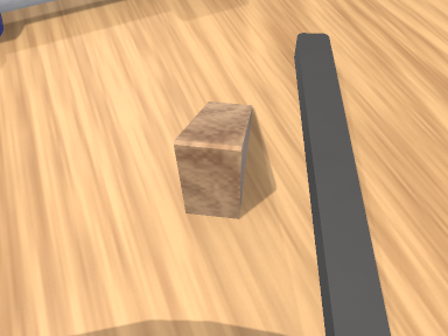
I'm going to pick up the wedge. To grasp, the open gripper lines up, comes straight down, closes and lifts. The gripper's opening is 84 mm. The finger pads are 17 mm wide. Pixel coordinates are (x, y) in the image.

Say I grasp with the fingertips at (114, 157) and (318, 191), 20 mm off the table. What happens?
It's held firmly, and lifts cleanly.
